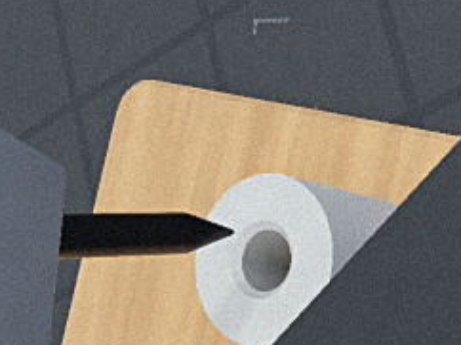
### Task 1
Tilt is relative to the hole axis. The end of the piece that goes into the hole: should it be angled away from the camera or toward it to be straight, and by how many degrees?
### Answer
Away from the camera, 8°
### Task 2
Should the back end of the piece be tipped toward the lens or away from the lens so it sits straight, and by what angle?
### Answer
Toward the lens, 8°
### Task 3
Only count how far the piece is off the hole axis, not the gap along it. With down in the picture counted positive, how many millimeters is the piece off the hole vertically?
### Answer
-2 mm
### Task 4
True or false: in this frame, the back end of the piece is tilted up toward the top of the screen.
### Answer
False
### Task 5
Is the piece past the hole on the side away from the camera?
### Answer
No
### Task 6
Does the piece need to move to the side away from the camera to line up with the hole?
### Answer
Yes
